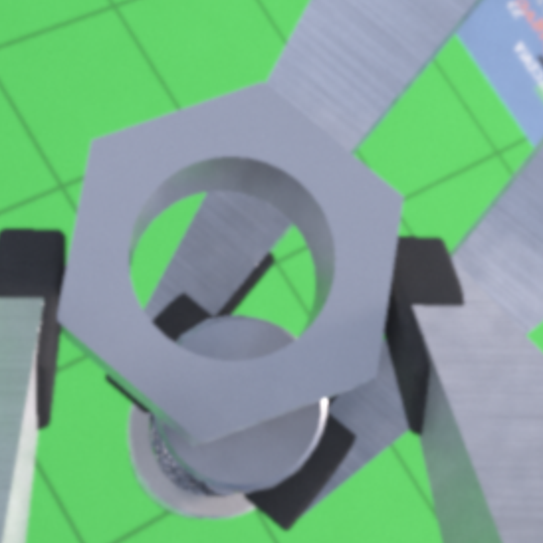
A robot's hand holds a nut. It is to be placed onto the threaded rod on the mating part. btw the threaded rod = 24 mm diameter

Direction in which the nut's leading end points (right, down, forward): [-0.05, 0.18, 0.98]

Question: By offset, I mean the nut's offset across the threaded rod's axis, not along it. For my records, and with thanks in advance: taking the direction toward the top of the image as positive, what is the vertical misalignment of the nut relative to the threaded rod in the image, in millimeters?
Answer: +16 mm

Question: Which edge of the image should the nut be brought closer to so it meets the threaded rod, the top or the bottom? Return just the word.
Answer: bottom
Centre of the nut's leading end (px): (222, 281)
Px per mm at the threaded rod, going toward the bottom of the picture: 7.6
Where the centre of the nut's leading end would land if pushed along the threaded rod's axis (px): (222, 283)

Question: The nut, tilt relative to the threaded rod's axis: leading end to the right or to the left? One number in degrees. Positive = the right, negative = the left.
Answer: 0
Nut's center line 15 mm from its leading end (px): (229, 264)

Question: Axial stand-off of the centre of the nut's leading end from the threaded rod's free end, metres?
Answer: Hard to tell from nearly end-on: about 0.000 to 0.011 m. A side view would help.
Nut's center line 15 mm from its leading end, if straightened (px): (229, 262)
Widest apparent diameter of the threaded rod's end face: 165 px
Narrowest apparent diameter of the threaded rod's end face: 162 px
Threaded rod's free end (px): (240, 401)
